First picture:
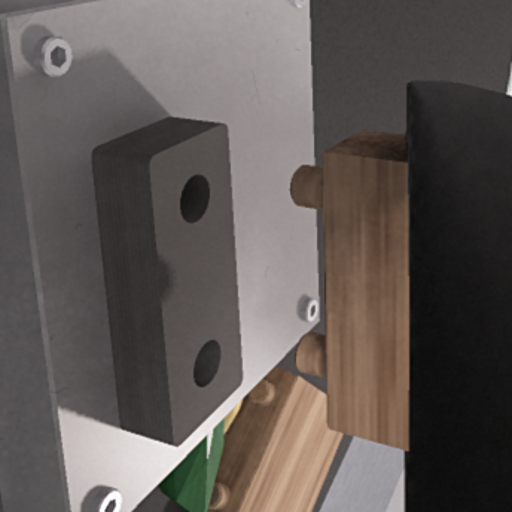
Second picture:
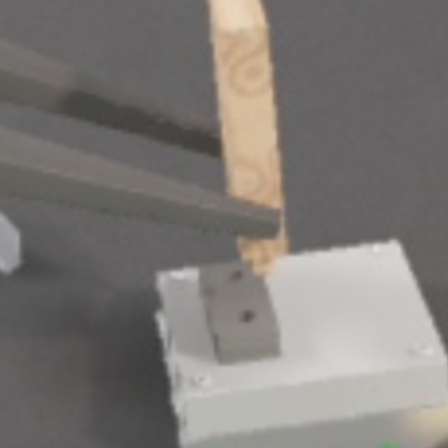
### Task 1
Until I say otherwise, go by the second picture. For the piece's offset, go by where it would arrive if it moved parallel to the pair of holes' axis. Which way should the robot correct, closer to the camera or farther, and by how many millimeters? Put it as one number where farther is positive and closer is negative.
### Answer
-2 mm

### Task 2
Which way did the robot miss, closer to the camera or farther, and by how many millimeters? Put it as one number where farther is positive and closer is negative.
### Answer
+2 mm

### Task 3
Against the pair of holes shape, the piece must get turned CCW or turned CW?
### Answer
CCW

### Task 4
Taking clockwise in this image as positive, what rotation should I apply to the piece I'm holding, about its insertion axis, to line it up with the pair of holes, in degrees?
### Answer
-2°

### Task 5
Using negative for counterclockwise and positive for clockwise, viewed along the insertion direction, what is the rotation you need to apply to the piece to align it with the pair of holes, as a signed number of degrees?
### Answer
-2°

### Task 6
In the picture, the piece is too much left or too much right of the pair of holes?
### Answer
Too much right

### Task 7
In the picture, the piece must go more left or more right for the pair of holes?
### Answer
More left
